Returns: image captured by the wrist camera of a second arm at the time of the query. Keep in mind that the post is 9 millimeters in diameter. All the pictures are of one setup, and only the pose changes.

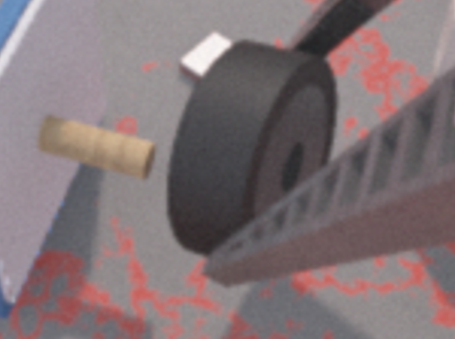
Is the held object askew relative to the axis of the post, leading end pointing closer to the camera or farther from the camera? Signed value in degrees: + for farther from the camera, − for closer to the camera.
16
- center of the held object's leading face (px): (221, 146)
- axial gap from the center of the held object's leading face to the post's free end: 16.2 mm

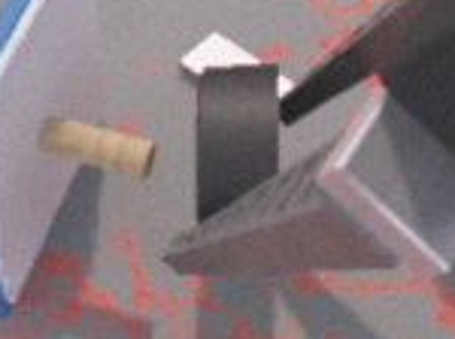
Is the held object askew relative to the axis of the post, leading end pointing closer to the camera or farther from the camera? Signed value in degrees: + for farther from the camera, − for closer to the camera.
-4
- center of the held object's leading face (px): (204, 169)
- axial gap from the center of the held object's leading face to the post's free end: 12.1 mm
